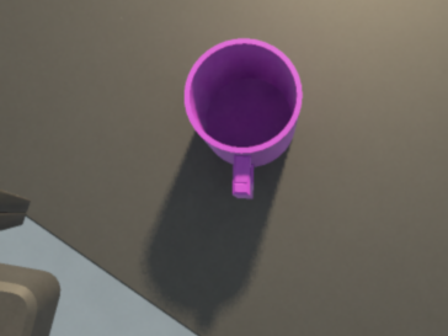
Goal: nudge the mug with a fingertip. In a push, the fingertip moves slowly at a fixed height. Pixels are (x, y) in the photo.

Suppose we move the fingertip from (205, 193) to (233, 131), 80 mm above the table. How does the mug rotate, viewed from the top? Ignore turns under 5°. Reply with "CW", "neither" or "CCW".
neither
